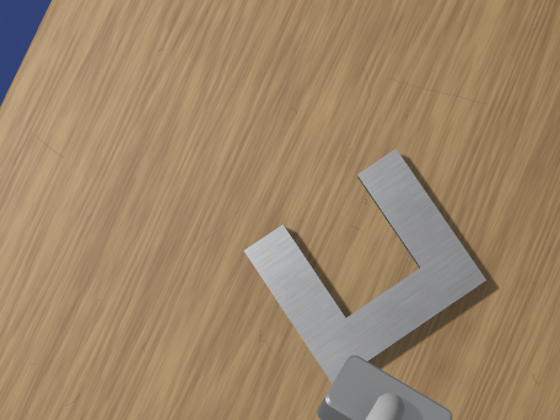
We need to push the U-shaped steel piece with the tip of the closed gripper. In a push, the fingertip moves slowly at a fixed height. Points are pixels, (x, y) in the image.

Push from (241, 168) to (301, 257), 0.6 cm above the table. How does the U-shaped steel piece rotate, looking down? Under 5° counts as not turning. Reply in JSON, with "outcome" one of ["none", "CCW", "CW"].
{"outcome": "CCW"}

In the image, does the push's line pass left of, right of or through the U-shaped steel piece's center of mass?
Left of it
